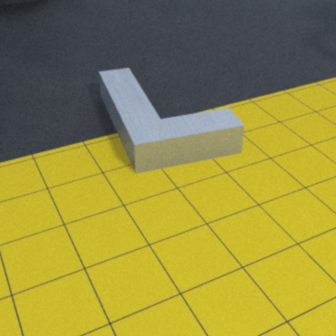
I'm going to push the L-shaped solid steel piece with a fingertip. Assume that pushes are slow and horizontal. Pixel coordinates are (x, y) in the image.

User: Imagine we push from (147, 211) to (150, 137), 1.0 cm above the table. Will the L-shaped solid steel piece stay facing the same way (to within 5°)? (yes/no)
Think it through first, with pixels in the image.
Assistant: In the image, it goes mostly up.
The center of mass is at (152, 120).
The push's line passes through the center of mass.
Pushing up, through the center of mass, slides it with almost no turn.
Answer: yes
